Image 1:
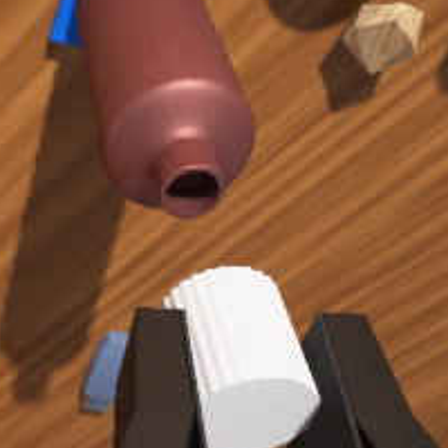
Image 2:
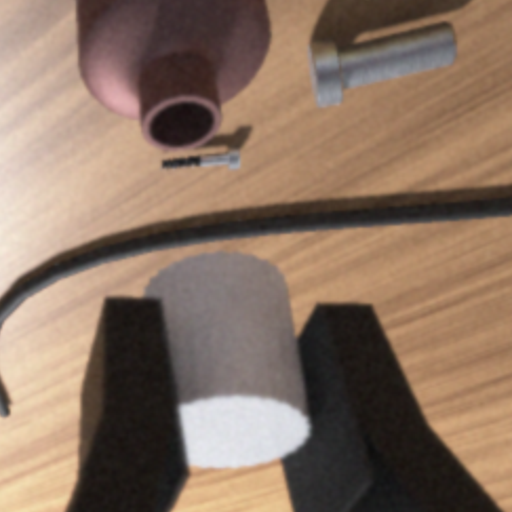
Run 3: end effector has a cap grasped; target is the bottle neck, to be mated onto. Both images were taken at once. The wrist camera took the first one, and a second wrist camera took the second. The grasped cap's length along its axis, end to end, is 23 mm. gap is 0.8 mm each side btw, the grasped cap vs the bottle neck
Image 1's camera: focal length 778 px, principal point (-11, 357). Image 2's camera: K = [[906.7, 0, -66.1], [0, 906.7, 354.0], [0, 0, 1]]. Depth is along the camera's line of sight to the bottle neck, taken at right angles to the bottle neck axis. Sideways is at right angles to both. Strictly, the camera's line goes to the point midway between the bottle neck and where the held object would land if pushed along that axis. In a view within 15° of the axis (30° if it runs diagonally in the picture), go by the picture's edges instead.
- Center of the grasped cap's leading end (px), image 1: (217, 309)
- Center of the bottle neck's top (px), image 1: (192, 193)
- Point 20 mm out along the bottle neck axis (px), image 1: (211, 257)
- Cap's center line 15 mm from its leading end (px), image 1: (238, 377)
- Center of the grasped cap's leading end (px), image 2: (213, 295)
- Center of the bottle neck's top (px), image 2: (181, 125)
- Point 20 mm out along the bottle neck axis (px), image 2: (192, 220)
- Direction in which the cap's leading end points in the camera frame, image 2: [0.08, -0.84, 0.53]
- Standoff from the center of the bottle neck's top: 34 mm
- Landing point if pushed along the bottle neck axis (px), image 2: (191, 125)
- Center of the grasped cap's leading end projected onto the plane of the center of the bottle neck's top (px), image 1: (184, 193)
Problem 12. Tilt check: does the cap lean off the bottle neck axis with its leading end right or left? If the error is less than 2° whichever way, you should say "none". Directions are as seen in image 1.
none
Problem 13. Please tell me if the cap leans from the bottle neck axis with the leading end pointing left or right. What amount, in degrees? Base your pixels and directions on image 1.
1° left
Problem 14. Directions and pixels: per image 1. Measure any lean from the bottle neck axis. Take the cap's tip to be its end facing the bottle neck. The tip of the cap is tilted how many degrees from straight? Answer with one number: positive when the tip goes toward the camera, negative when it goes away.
+3°
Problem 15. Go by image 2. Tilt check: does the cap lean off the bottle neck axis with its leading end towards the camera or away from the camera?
Away
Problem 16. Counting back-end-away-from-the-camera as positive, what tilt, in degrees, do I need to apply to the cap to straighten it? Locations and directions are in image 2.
3 degrees
